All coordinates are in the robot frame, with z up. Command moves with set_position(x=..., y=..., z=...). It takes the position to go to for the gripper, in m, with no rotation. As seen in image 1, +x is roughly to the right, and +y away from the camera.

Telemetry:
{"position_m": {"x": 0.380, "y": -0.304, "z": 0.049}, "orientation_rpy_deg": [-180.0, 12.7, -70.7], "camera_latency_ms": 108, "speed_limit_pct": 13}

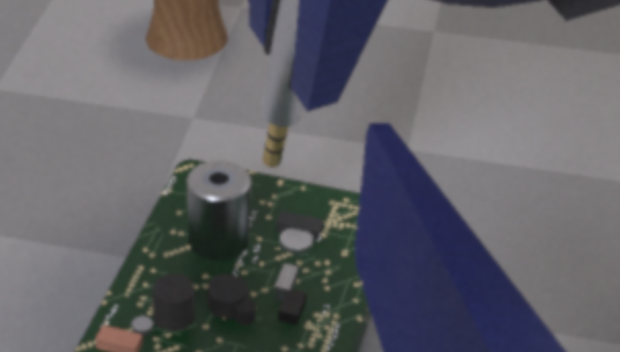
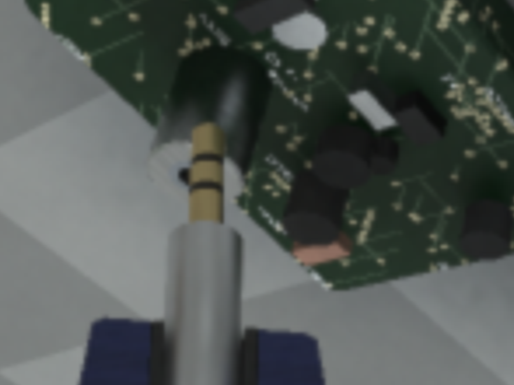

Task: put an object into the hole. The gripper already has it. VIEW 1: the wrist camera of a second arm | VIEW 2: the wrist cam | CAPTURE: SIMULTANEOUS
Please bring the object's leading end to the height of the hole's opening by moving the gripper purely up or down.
set_position(x=0.380, y=-0.304, z=0.048)
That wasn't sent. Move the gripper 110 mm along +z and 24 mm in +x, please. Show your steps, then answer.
Now at {"x": 0.380, "y": -0.304, "z": 0.049}
Move by {"x": 0.024, "y": 0.000, "z": 0.110}
x: 0.380 + 0.024 = 0.404
y: -0.304 + 0.000 = -0.304
z: 0.049 + 0.110 = 0.159
So: set_position(x=0.404, y=-0.304, z=0.159)
